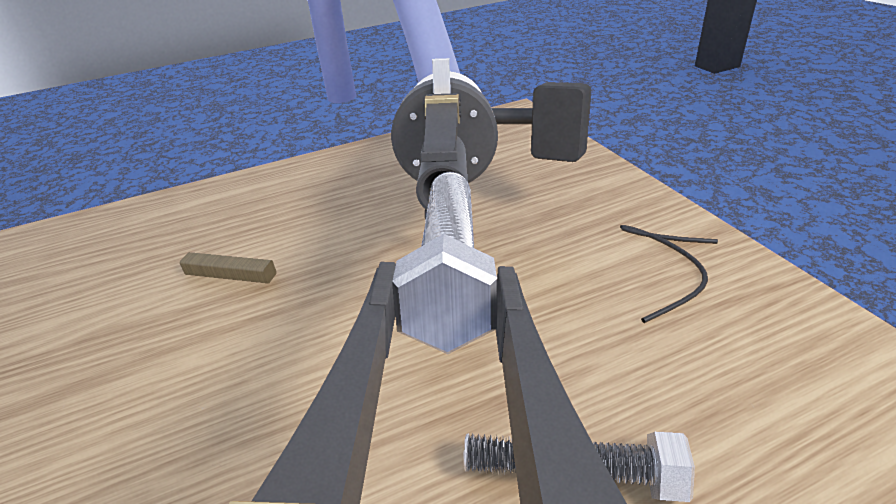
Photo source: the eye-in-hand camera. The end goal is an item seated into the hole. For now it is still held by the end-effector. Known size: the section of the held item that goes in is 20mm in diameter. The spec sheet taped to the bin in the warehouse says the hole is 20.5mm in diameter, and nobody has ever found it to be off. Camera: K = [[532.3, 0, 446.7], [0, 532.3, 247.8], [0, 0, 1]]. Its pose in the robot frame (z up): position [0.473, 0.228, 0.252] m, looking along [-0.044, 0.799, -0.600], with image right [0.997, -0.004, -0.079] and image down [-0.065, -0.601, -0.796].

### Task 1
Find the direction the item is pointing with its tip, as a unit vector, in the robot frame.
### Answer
[0.01, 0.98, -0.22]
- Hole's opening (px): x=442, y=190
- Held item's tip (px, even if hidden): x=450, y=190
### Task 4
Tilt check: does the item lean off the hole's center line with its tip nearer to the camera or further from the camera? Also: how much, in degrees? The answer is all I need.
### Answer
0°
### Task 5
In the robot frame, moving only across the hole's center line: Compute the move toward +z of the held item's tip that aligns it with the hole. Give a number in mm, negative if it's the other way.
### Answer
-4.7
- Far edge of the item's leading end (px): x=449, y=208
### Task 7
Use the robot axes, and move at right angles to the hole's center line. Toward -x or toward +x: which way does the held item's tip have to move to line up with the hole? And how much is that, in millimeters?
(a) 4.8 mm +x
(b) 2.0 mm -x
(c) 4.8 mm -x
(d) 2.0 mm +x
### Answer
c
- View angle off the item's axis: 18°
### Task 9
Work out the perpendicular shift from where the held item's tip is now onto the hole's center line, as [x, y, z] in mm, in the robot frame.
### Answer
[-4.8, -1.0, -4.7]
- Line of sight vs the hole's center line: 18°
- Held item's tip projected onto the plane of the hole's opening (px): x=450, y=181
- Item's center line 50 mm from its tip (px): x=448, y=230
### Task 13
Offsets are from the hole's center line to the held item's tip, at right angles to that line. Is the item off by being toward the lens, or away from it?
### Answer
Toward the lens, 5.3 mm.
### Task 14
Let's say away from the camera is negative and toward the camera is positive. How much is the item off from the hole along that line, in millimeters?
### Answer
+5.3 mm
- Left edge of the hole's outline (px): x=422, y=189
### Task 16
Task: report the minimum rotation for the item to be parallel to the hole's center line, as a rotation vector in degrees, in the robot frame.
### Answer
[0, 0, 0]
